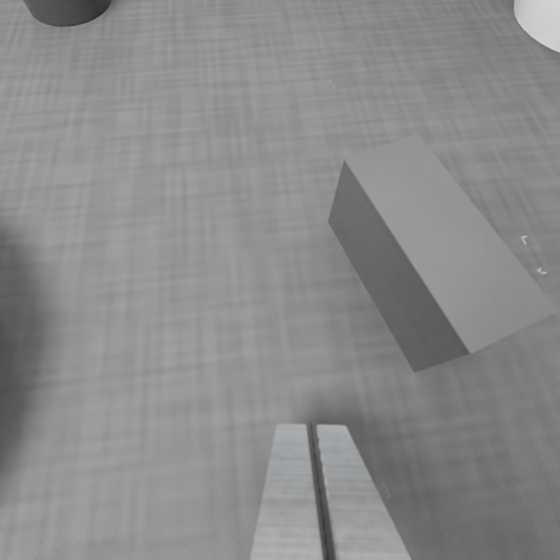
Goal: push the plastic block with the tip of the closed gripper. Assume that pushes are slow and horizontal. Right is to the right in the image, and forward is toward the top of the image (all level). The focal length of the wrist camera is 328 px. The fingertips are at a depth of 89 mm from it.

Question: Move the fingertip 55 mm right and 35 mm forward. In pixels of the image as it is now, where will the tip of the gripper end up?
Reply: [481, 315]

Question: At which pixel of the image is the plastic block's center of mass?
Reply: [416, 255]

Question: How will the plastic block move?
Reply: It slides, and turns counterclockwise by about 40° (seen from above).

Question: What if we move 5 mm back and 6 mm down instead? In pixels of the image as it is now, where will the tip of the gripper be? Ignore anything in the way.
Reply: [308, 456]

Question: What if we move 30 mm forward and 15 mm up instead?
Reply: [310, 315]
